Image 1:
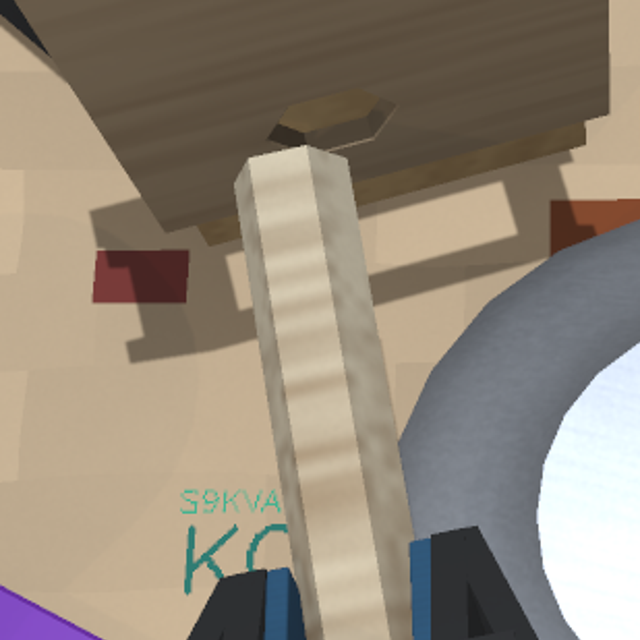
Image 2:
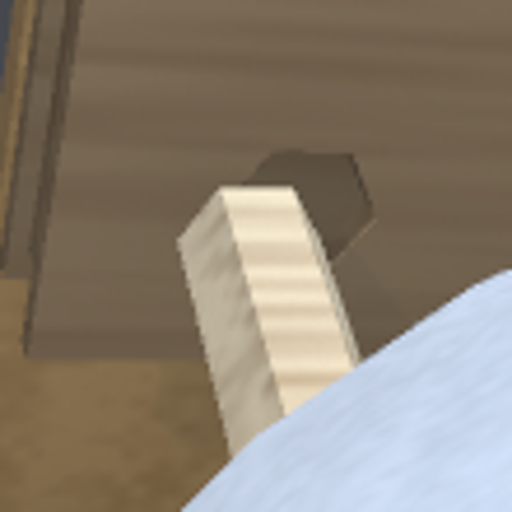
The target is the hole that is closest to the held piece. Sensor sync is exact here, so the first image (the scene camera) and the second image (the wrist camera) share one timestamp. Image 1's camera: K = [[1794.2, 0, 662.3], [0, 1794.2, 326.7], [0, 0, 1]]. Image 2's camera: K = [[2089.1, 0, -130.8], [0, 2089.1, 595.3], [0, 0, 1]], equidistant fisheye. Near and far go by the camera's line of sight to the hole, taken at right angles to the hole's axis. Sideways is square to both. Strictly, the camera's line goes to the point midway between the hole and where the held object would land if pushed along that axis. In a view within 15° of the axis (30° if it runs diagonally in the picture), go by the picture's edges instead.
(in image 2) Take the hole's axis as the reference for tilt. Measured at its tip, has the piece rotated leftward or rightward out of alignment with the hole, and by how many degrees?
Rightward, 4°
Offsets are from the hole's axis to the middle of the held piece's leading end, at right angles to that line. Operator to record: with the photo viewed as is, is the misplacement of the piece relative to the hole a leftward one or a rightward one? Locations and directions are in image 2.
Leftward
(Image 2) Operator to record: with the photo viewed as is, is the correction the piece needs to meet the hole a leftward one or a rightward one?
Rightward
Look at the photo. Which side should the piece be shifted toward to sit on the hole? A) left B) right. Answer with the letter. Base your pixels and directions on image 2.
B
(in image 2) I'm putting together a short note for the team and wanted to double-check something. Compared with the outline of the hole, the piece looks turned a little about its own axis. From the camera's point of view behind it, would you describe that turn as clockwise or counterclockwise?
Counterclockwise
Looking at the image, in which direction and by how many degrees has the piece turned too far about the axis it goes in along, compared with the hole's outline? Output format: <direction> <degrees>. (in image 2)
counterclockwise 5
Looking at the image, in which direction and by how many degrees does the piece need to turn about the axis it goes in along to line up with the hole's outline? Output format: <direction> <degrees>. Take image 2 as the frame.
clockwise 5
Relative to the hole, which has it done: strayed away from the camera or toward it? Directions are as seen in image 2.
toward
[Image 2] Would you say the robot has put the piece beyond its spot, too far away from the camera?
No
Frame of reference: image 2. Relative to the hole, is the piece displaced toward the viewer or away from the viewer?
Toward the viewer
